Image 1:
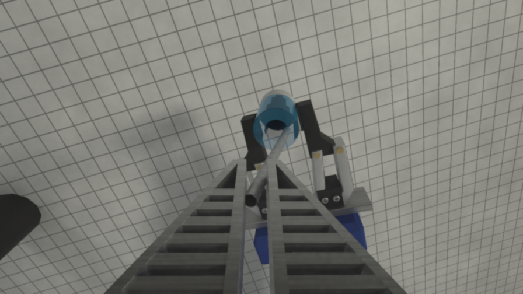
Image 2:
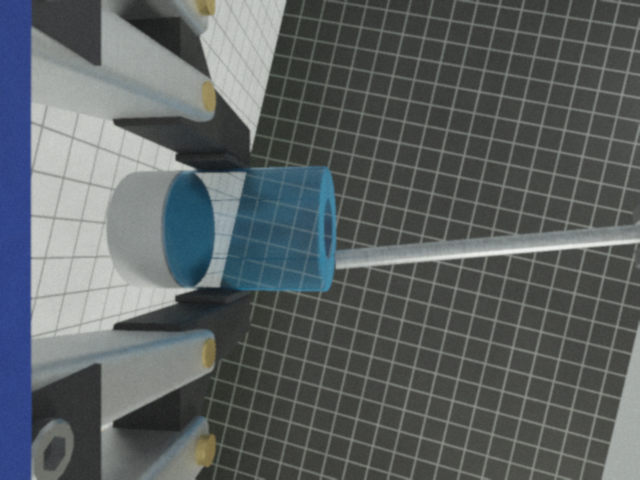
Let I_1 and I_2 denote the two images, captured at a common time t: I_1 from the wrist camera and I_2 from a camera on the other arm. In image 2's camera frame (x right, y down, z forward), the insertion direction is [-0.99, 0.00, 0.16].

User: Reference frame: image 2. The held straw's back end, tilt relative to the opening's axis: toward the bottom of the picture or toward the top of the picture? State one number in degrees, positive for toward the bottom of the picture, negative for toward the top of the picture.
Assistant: -5.0
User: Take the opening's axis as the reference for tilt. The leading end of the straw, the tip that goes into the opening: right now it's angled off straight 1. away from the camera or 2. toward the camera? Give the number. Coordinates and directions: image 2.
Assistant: 2
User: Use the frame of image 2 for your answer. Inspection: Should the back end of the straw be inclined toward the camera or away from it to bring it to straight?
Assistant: The back end should be inclined 10.9° toward the camera.
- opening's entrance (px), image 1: (275, 130)
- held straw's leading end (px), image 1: (287, 130)
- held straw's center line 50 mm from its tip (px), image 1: (271, 160)
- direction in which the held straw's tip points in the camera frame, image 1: [0.22, -0.29, 0.93]
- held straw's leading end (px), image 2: (334, 259)
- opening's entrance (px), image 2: (328, 229)
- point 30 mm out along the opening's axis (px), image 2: (473, 228)
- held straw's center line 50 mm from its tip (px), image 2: (564, 240)
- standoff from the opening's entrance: 1.5 mm
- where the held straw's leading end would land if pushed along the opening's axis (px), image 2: (327, 259)
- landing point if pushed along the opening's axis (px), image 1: (287, 129)
